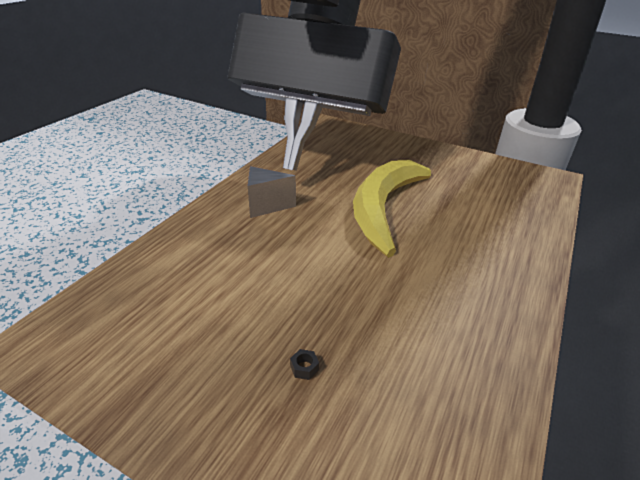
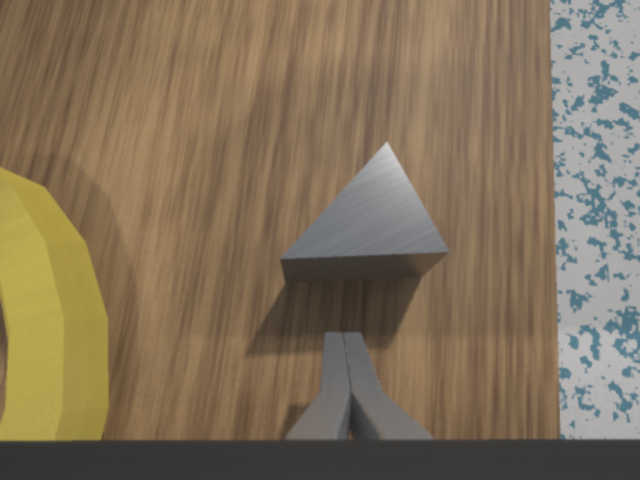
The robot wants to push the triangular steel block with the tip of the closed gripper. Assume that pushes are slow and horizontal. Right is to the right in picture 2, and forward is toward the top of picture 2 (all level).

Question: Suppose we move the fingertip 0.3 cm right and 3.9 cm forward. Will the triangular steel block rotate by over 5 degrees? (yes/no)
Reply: yes

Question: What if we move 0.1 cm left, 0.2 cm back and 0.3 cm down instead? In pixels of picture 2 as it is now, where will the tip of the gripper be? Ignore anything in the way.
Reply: (338, 360)

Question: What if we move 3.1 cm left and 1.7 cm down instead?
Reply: (238, 354)
